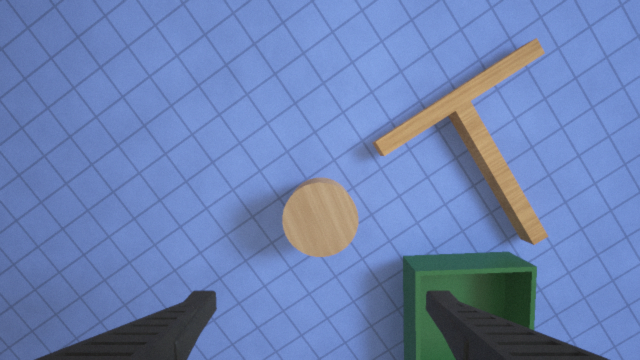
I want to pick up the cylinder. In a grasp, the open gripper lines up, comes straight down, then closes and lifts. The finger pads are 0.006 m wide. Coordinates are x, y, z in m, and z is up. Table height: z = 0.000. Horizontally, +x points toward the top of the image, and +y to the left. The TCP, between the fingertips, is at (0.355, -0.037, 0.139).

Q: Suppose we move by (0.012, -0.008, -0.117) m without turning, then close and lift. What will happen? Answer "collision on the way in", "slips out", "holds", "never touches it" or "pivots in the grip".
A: holds

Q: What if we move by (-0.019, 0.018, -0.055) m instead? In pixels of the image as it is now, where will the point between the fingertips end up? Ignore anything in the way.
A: (291, 279)

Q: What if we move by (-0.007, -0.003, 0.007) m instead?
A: (328, 328)

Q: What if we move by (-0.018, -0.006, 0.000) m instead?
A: (335, 343)

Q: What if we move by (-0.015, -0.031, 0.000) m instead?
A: (400, 335)
